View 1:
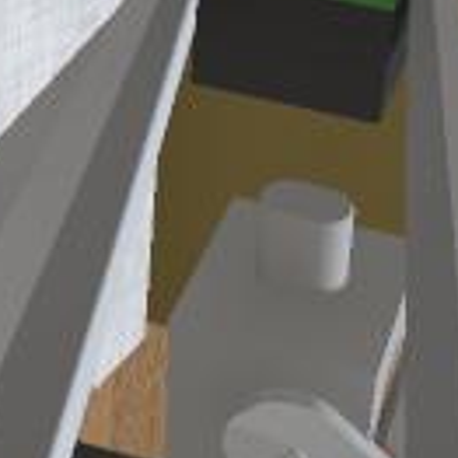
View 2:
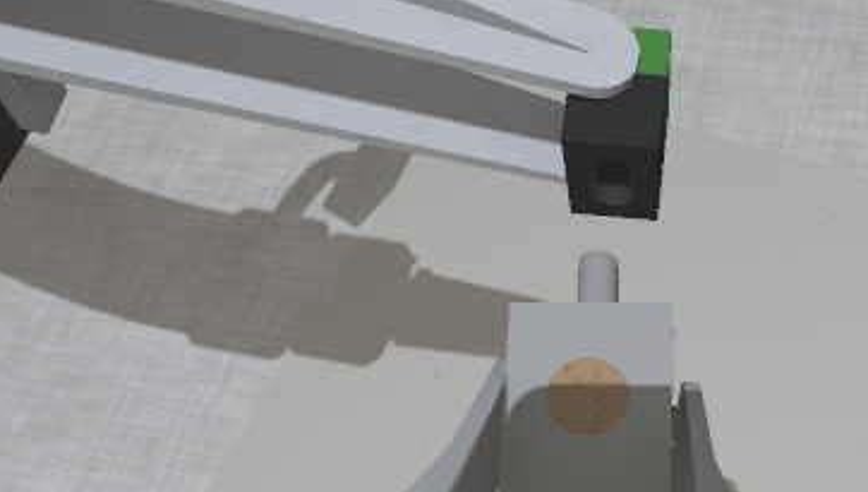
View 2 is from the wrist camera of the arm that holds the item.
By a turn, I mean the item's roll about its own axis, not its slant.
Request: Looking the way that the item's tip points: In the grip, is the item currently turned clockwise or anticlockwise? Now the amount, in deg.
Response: anticlockwise, 5.8°
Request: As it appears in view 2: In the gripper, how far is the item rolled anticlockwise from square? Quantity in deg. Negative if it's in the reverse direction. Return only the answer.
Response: 5.8
